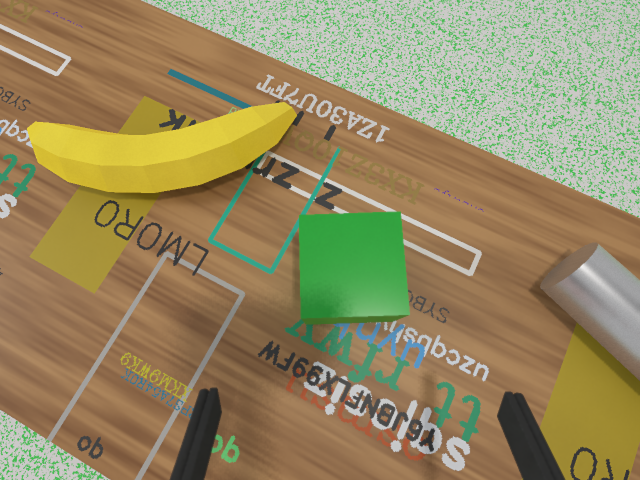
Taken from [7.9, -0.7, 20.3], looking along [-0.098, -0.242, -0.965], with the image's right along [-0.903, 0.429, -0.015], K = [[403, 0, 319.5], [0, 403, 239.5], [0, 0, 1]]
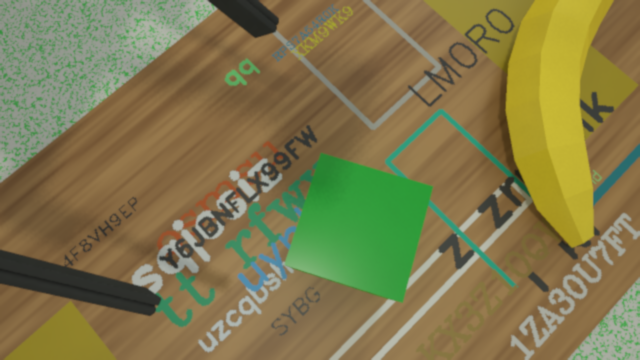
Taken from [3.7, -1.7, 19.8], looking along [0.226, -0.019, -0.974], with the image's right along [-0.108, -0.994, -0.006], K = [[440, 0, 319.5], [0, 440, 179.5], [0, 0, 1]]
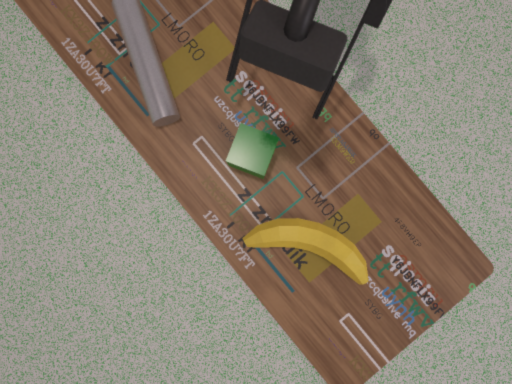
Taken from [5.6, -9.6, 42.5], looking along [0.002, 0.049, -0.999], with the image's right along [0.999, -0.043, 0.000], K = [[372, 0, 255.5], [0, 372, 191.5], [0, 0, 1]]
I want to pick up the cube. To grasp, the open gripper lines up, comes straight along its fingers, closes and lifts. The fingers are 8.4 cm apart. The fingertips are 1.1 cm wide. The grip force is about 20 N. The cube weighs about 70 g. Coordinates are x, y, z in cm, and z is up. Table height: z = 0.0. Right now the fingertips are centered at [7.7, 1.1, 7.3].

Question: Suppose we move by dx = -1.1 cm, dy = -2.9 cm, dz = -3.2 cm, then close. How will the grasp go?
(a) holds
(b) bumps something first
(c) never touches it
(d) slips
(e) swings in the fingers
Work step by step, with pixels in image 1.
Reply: Open fingertips: [238, 307] and [450, 309]
Their height above the table: 4.1 cm
Way in: clear.
The fingers overlap it by 0.4 cm from their tips.
Width at the pads: 4.2 cm
Once gripped, the pads press on it head-on.
Weight: about 70 g
Center of mass: [349, 272]
The pads can hold that.
Answer: a
